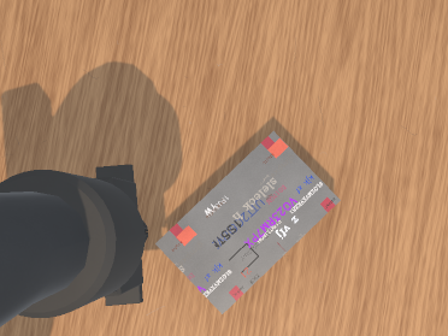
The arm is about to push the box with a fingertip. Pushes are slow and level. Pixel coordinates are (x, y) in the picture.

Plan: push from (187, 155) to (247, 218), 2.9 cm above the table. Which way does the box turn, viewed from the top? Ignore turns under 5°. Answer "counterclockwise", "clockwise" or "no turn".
no turn
